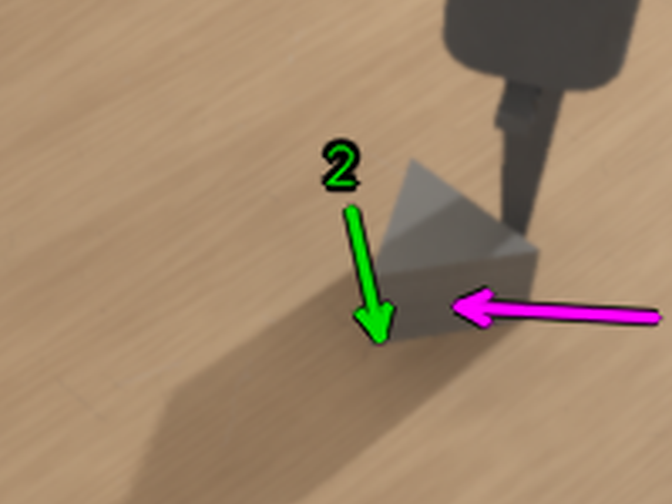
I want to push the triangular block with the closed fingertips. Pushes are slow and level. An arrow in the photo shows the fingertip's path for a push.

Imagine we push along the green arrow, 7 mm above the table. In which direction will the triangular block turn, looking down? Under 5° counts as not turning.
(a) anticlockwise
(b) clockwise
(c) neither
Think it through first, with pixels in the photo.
The push goes from (351, 210) to (379, 336).
In the photo, it goes mostly down.
The center of mass is at (437, 264). Projected to the push's height, it's at (434, 288).
The push's line passes left of the center of mass.
Pushing down, left of the center of mass, turns it counterclockwise.
Answer: a
